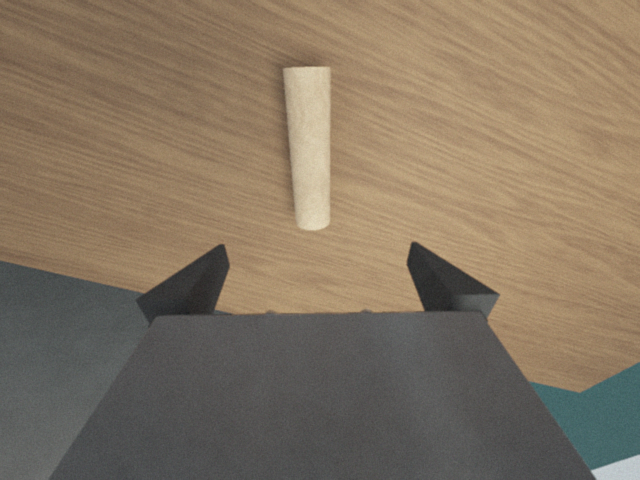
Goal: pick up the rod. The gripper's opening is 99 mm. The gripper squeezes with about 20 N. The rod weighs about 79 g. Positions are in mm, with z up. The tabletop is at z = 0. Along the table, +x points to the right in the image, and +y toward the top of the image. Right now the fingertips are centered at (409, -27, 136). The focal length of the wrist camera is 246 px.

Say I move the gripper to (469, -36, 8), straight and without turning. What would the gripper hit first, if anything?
The rod

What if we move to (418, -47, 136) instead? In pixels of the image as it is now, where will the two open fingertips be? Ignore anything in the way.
(250, 281) and (417, 278)

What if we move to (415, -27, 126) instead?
(243, 244) and (413, 241)

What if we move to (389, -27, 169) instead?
(160, 300) and (387, 297)

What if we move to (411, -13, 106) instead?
(240, 208) and (400, 206)

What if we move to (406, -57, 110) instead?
(243, 267) and (384, 265)

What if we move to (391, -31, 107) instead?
(215, 233) and (366, 231)

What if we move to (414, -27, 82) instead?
(257, 210) and (392, 208)

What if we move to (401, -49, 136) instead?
(221, 284) and (387, 282)
